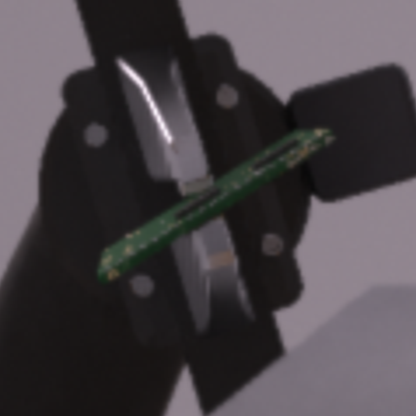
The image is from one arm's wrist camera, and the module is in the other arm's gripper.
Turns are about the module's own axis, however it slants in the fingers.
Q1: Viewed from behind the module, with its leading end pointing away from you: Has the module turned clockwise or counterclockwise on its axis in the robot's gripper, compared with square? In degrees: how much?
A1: clockwise, 15°
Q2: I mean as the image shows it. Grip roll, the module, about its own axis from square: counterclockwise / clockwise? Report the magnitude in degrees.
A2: counterclockwise, 15°
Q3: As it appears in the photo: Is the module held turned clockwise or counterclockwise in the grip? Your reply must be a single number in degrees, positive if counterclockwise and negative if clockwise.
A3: +15
